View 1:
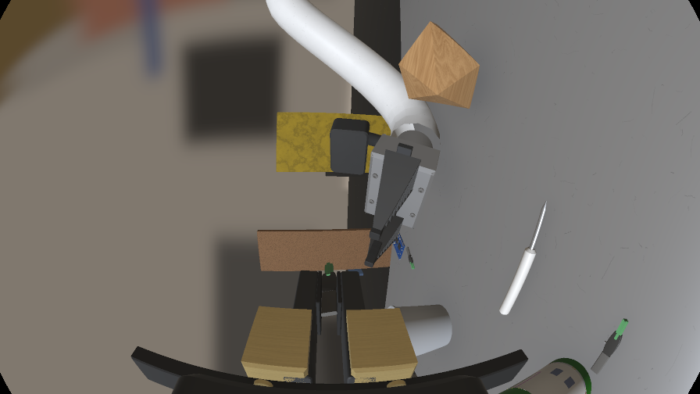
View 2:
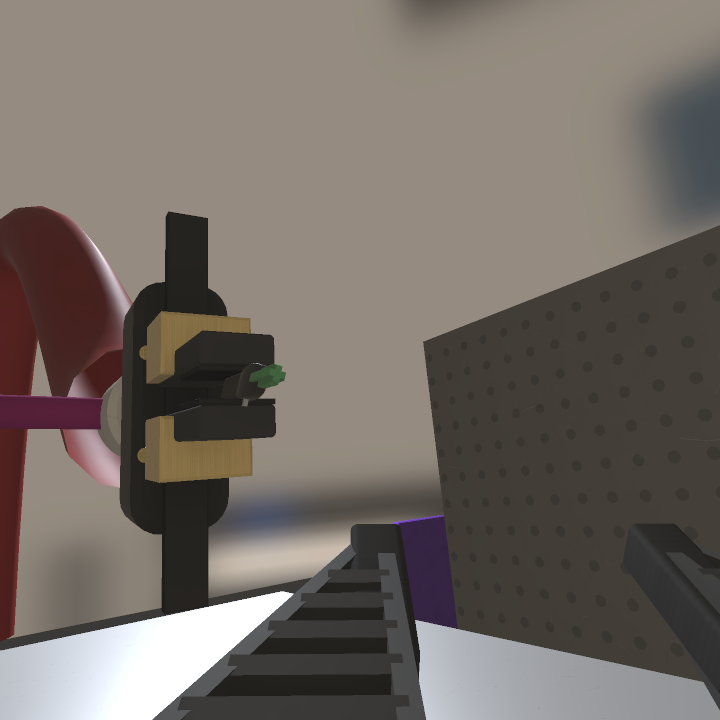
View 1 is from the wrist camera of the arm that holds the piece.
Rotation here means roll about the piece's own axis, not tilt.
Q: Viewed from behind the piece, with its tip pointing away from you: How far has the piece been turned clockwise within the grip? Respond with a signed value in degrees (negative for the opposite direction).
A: -14

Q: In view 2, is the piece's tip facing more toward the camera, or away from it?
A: Toward

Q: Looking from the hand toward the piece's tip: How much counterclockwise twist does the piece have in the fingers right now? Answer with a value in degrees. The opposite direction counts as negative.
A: 14

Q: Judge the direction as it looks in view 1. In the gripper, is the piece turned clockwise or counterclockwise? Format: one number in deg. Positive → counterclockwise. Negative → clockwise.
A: 14

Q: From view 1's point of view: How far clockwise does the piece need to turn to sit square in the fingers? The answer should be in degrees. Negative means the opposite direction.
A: 14
